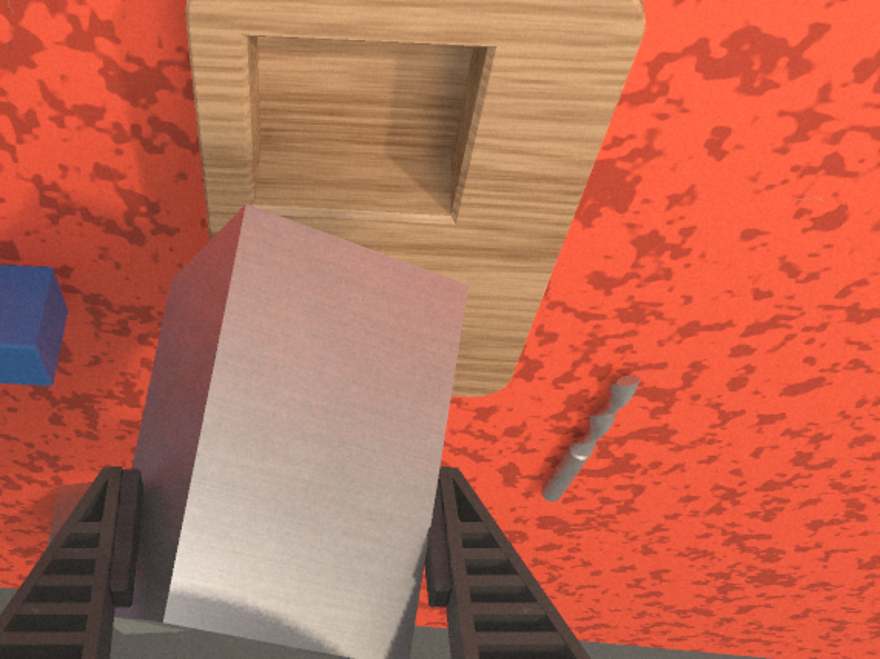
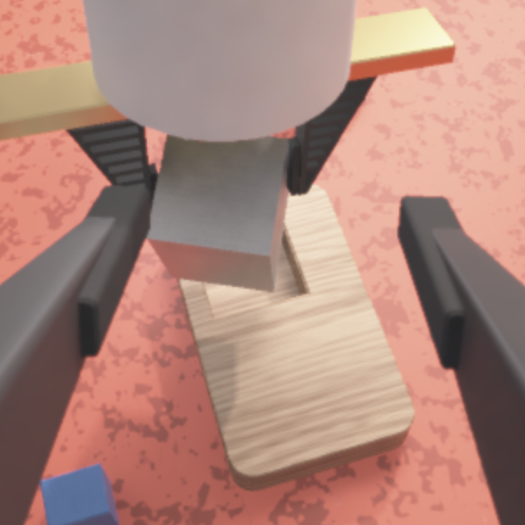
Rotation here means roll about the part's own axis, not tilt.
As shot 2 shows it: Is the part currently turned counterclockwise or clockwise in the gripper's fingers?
Clockwise
